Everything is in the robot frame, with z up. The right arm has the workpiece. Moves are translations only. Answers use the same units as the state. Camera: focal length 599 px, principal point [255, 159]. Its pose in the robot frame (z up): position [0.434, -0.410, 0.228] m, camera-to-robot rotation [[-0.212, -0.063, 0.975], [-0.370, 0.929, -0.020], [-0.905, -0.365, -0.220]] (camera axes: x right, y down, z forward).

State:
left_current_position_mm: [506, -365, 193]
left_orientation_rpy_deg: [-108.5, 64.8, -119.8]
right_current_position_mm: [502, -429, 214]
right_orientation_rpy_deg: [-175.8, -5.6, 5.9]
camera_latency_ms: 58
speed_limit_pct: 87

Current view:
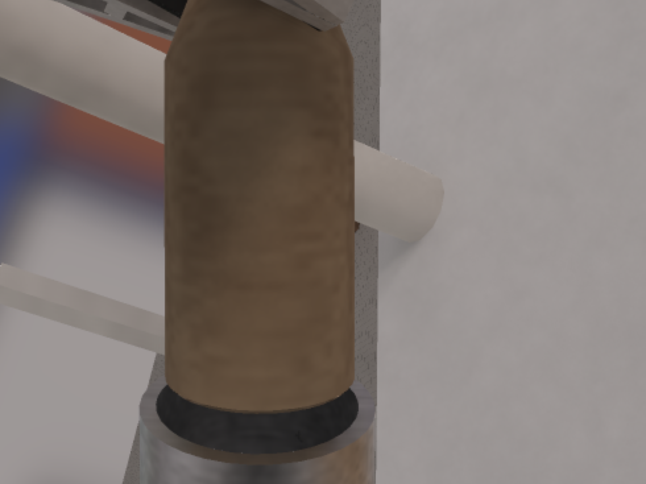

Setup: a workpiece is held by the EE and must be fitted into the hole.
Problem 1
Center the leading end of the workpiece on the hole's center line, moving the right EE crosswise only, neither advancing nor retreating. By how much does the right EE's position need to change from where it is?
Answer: [-2, 0, 1]
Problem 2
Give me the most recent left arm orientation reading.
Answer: [-108.5, 64.8, -119.8]
